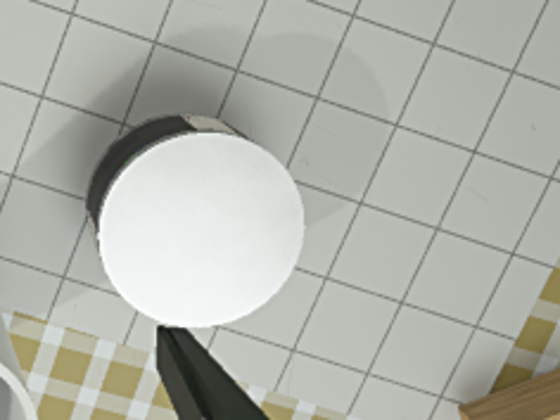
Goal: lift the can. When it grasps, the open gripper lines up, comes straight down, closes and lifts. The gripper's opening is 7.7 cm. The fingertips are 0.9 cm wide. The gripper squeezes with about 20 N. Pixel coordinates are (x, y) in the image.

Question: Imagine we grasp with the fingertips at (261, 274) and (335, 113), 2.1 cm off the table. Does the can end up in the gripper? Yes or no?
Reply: No
